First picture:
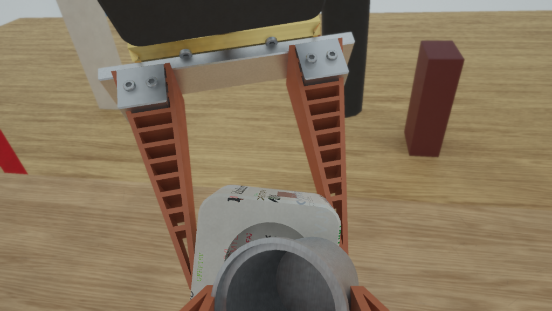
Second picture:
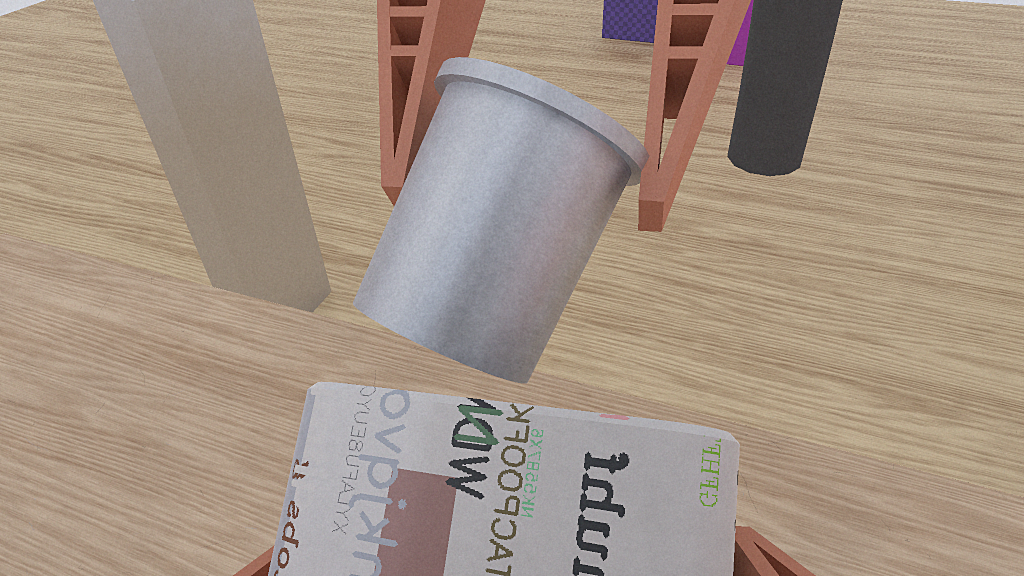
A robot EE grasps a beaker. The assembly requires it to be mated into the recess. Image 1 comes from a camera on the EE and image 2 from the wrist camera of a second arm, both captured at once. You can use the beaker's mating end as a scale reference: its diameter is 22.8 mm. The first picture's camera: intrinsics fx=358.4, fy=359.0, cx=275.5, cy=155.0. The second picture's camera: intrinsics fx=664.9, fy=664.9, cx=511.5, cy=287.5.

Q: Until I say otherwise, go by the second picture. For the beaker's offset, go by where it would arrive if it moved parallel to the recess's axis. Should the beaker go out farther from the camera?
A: No

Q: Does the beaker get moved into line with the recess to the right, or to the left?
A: right

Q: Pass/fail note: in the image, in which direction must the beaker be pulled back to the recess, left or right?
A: Right

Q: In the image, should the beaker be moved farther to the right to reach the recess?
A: Yes

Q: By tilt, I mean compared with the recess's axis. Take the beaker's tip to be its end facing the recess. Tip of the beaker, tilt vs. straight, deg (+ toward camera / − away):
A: -14°

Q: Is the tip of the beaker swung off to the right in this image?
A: No.
